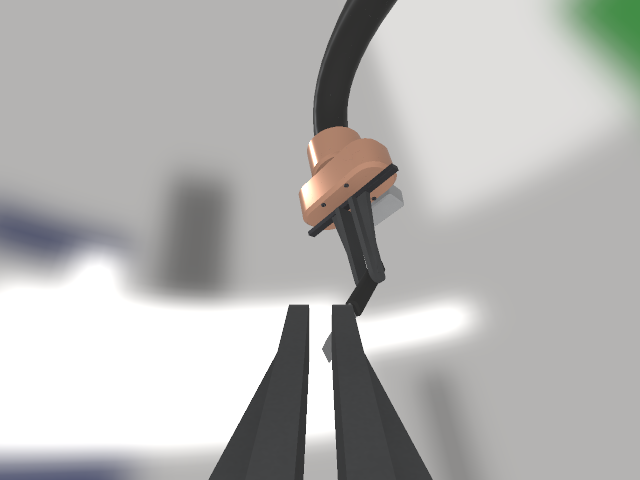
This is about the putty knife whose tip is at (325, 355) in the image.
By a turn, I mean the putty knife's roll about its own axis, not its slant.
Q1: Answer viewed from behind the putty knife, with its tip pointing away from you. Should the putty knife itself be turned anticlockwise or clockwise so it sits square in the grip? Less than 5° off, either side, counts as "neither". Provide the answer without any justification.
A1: Clockwise
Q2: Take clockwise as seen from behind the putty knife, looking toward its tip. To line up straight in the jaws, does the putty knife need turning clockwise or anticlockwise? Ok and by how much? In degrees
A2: 19° clockwise
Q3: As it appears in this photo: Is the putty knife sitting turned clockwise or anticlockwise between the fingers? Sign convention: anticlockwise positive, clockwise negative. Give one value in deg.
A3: -19
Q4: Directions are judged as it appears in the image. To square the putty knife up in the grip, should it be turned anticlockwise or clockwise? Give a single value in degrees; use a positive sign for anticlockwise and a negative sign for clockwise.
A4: 19
